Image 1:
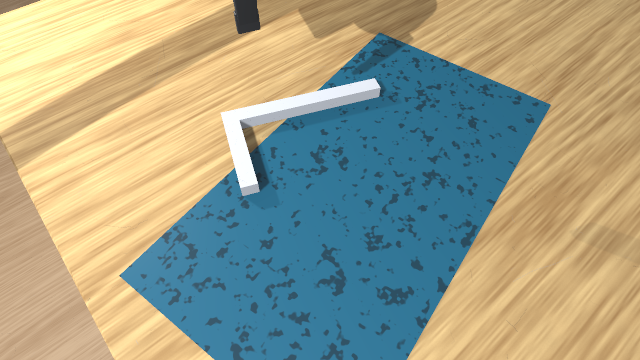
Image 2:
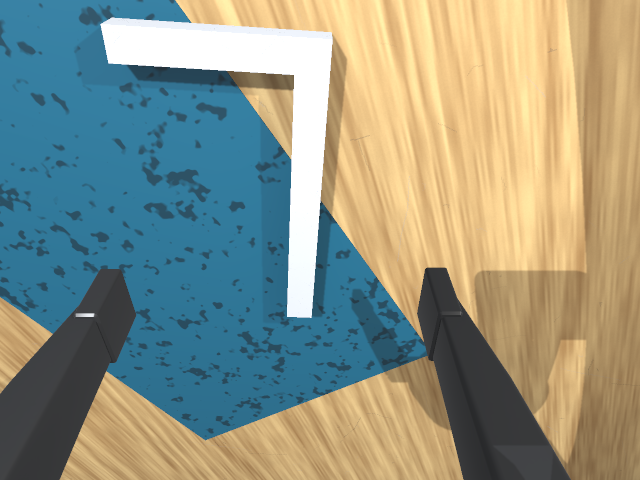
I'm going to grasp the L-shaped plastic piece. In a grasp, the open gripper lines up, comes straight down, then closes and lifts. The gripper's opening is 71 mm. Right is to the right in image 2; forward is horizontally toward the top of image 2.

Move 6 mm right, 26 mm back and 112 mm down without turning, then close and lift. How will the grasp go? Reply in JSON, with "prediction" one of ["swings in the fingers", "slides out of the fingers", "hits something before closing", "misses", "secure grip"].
{"prediction": "misses"}

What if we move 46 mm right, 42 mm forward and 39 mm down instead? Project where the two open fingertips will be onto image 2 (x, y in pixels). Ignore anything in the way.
(318, 67) and (592, 66)

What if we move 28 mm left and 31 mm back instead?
(55, 372) and (306, 371)

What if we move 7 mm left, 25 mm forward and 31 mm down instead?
(119, 143) and (386, 142)

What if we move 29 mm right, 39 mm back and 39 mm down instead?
(270, 297) and (466, 296)

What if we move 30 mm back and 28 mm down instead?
(179, 300) and (393, 298)

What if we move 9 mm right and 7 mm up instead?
(158, 314) and (465, 312)

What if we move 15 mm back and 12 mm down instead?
(156, 302) and (405, 301)
